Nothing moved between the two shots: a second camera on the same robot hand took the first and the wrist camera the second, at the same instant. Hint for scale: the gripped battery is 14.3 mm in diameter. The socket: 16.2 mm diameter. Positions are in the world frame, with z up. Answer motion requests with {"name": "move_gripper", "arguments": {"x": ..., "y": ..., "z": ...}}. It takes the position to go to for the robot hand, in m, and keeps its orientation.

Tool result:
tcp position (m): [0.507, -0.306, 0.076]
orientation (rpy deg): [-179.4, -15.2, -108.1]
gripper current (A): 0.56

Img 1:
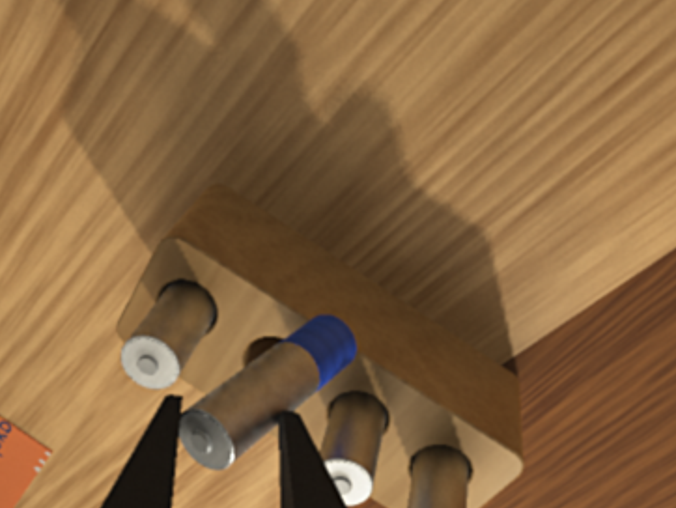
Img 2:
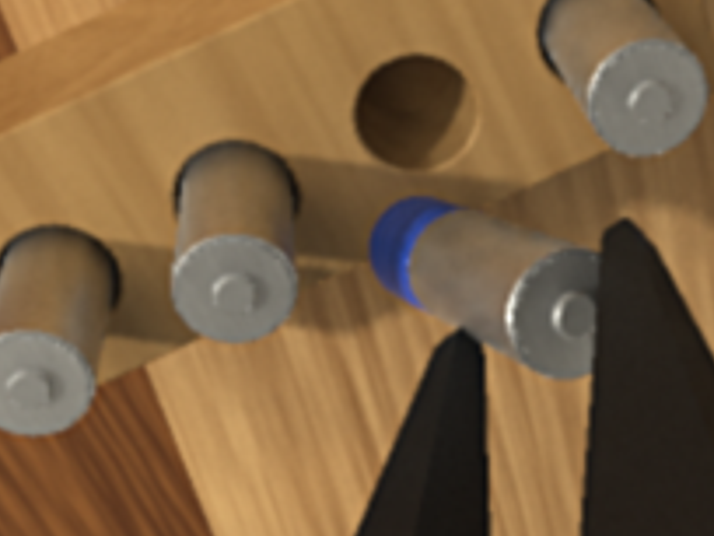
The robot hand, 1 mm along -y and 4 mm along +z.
{"name": "move_gripper", "arguments": {"x": 0.507, "y": -0.307, "z": 0.080}}
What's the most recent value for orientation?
[-179.4, -15.2, -108.1]
